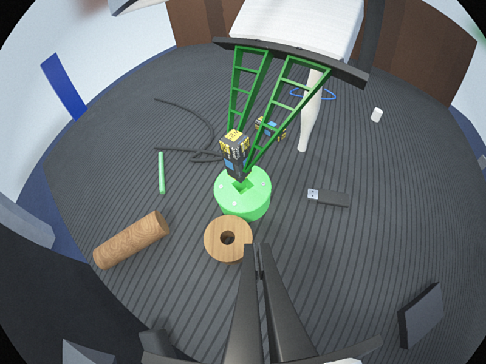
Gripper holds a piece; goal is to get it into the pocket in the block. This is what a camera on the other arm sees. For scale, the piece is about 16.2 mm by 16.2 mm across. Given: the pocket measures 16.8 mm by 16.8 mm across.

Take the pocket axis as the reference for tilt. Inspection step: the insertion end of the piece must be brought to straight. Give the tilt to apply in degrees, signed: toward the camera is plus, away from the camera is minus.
2.8°
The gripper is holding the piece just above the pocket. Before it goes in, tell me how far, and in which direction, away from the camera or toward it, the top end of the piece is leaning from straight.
2.8 degrees, toward the camera
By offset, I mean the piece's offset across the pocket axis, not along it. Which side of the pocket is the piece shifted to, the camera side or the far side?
The far side, 2.2 mm.
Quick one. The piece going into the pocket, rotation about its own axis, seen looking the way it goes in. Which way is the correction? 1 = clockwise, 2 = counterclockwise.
1
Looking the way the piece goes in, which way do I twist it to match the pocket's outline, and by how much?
Clockwise, 15.6°
